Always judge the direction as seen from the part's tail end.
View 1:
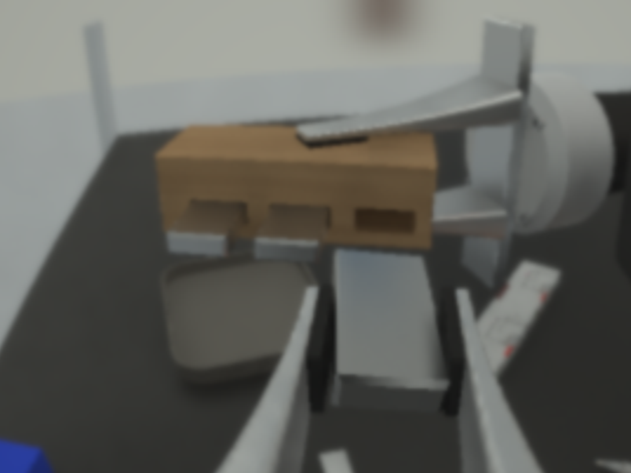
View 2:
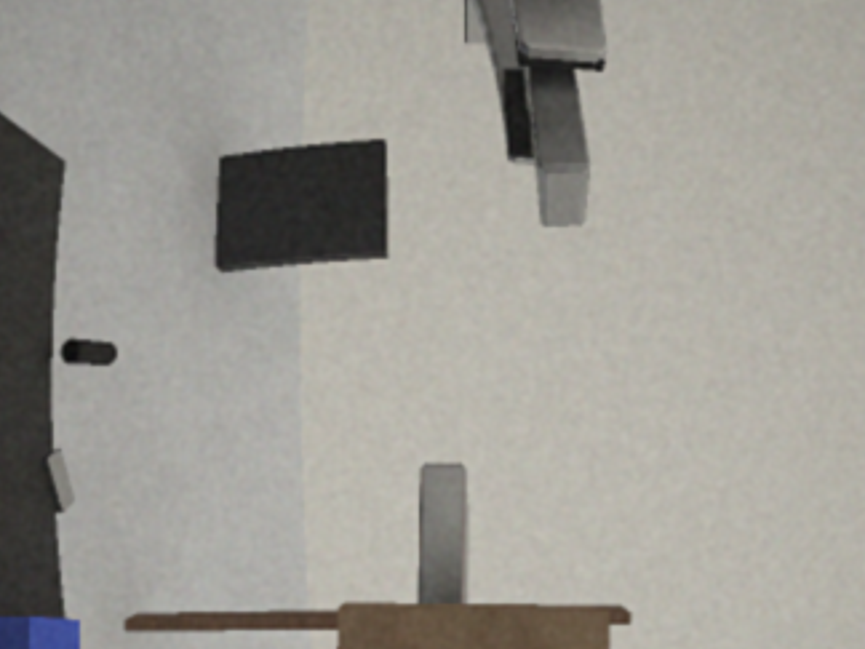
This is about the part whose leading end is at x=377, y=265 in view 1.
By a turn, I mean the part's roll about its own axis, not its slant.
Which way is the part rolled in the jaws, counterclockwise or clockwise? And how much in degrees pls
clockwise, 7.6°
